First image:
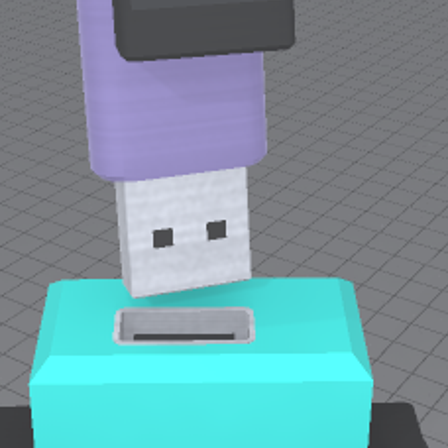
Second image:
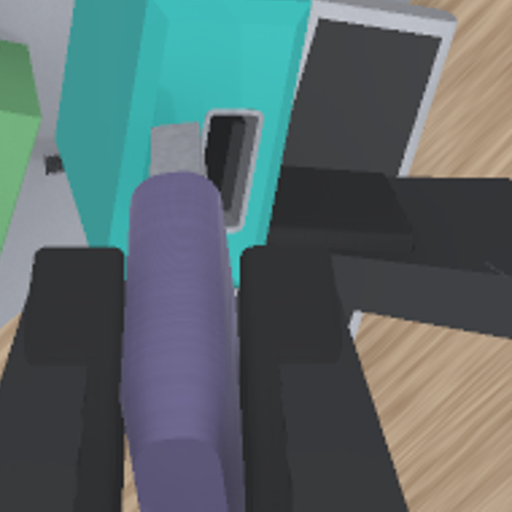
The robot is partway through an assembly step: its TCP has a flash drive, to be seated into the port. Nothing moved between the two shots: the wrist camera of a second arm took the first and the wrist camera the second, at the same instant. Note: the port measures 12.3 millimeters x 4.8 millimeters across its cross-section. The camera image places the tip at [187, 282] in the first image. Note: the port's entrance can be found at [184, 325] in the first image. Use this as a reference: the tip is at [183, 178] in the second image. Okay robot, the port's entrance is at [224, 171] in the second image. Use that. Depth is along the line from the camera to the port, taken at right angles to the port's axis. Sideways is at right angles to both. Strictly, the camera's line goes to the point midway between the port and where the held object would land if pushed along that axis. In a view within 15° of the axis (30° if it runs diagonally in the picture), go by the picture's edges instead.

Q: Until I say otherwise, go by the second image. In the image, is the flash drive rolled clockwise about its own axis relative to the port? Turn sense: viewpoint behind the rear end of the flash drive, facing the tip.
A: no
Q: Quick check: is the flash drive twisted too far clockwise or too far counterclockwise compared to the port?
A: counterclockwise
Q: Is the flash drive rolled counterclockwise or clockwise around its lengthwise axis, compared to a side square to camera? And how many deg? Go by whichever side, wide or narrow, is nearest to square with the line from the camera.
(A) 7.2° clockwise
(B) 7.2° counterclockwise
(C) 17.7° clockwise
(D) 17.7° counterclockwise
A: B
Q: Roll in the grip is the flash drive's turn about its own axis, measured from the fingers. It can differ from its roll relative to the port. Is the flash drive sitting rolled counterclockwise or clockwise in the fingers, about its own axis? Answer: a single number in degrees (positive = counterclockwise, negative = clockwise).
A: 7.3
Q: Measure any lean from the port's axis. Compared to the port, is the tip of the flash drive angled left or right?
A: Right.
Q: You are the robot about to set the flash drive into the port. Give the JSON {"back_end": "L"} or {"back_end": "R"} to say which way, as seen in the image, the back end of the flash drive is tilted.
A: {"back_end": "L"}
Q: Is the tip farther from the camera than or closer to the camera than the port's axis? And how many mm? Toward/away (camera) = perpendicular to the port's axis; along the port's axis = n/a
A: 2.6 mm closer
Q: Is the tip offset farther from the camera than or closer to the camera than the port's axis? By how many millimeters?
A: 2.6 mm closer
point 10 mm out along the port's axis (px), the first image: [183, 236]
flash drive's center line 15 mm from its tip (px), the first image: [177, 134]
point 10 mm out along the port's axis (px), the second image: [252, 227]
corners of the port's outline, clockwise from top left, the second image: [211, 113], [259, 115], [238, 227], [191, 227]
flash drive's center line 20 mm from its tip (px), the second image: [183, 308]
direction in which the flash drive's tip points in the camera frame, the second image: [-0.01, -0.35, 0.94]
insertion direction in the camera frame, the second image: [-0.24, -0.33, 0.91]
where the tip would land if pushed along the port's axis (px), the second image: [178, 168]
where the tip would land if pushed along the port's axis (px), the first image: [187, 297]
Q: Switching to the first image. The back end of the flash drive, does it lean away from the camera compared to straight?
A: Yes
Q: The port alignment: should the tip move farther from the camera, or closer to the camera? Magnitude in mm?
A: 4.6 mm closer
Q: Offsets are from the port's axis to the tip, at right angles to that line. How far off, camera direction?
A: 4.6 mm too far from the camera.
